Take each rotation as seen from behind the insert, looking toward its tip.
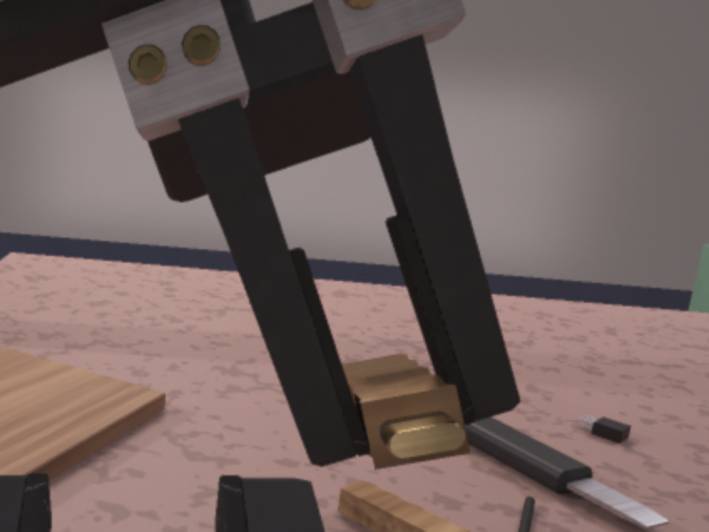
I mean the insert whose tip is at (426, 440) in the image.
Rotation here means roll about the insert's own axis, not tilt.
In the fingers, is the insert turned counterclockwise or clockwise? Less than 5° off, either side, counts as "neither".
Counterclockwise
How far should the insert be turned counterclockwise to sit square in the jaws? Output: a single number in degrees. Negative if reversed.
-6
